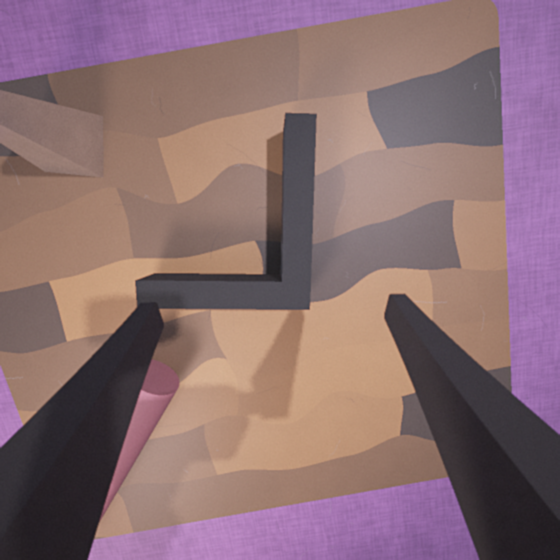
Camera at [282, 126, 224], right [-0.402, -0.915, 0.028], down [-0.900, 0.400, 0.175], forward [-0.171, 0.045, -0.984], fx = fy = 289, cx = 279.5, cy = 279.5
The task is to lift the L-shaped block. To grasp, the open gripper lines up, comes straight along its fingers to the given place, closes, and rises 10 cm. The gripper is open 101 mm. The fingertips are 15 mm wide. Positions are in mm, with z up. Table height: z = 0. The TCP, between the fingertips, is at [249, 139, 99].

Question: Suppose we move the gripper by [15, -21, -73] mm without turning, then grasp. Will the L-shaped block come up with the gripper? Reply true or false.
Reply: true
